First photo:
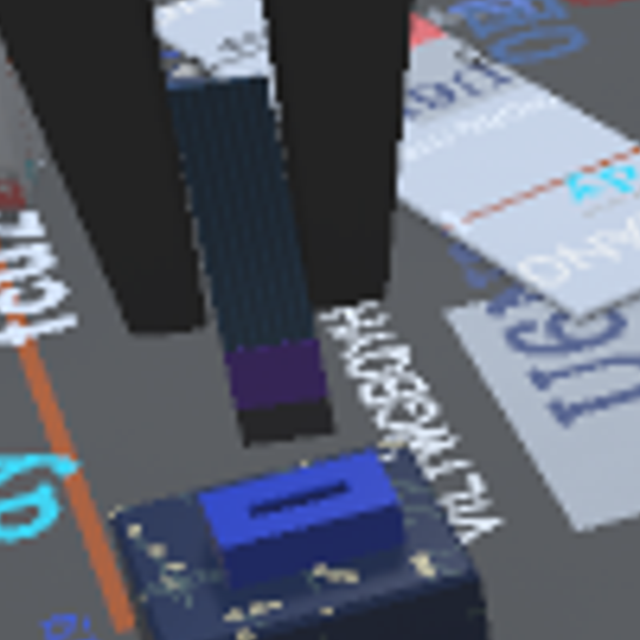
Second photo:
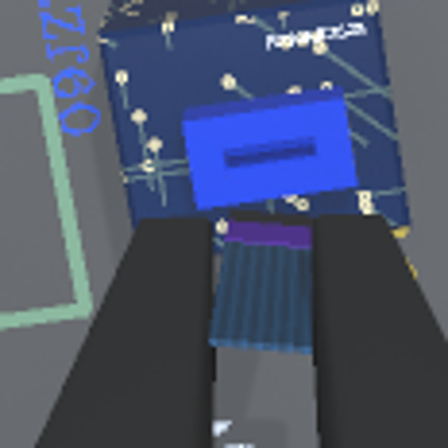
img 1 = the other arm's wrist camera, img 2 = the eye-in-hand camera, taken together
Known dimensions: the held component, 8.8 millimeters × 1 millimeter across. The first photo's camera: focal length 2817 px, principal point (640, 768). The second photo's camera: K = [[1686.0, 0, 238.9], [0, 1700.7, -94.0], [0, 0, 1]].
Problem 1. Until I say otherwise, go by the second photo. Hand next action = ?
Swing the held component's tail end 3.5° further from the camera, pivoting on its tip. Roll it 13.3° anticlockwise, as seen from its tail end. Shift the held component 0.004 m nearer to the camera. Then guide it straight in.
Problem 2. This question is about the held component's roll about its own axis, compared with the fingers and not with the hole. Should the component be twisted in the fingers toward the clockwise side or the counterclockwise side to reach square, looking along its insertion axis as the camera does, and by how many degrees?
the counterclockwise side, 5.2 degrees
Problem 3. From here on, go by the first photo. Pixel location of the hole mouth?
(298, 498)
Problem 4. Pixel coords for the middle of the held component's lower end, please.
(289, 438)
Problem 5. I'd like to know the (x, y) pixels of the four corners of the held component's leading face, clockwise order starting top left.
(243, 442), (335, 429), (336, 434), (243, 447)
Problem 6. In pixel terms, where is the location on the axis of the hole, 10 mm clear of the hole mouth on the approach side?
(281, 411)
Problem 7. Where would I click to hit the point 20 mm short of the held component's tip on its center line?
(250, 245)
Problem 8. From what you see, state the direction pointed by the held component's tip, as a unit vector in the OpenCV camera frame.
[0.11, 0.80, 0.59]
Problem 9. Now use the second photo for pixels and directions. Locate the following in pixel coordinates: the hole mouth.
(269, 154)
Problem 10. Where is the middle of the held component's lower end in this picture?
(271, 217)
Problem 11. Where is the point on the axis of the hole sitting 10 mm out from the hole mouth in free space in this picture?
(268, 185)
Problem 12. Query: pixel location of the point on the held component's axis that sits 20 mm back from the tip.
(265, 282)
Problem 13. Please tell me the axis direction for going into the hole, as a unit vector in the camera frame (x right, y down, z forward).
[0.03, -0.18, 0.98]
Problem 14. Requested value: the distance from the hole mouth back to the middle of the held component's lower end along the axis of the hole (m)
0.009 m
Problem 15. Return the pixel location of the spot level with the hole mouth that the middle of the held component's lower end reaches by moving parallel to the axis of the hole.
(272, 186)
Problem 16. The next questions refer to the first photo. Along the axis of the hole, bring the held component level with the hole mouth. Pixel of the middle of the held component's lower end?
(305, 518)
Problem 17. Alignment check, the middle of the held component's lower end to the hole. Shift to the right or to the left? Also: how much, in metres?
0.000 m
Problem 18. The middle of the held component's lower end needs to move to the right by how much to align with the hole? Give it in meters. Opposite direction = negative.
0.000
